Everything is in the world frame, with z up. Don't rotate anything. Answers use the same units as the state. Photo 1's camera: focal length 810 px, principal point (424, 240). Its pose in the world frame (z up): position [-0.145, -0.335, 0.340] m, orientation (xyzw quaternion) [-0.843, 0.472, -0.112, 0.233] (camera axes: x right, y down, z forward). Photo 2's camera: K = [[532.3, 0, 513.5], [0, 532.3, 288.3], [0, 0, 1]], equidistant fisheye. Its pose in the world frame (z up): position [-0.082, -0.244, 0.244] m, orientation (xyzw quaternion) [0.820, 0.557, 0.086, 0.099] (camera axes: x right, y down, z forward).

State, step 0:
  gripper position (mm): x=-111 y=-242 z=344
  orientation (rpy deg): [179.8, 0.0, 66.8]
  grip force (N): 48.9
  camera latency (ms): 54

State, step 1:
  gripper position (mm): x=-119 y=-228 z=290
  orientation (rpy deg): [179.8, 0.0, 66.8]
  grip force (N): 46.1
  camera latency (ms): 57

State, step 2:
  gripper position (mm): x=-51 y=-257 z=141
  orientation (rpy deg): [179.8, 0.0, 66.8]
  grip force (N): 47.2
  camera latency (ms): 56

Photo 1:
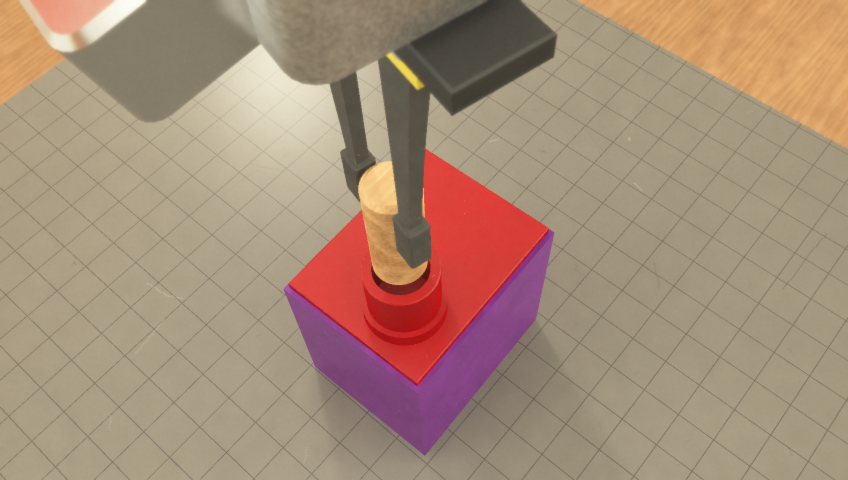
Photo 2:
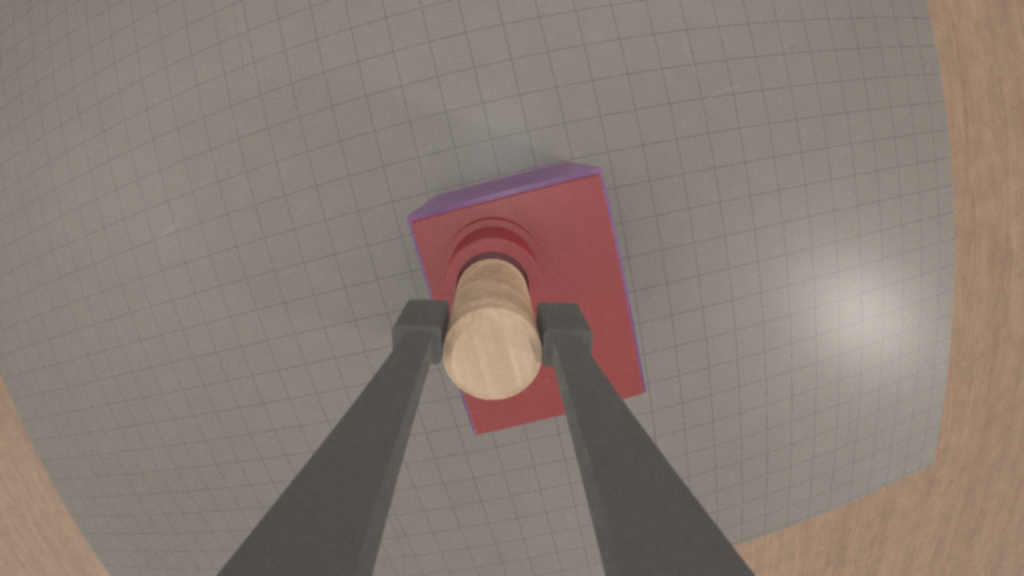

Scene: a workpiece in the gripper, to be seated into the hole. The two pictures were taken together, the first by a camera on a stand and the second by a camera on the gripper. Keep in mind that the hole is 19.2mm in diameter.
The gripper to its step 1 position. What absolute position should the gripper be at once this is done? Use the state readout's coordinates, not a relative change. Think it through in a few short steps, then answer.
Now at x=-51 y=-257 z=141
Move by x=-68 y=29 z=149
x: -51 - 68 = -119
y: -257 + 29 = -228
z: 141 + 149 = 290
Answer: x=-119 y=-228 z=290
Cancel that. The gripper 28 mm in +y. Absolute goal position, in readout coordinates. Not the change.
x=-51 y=-229 z=141
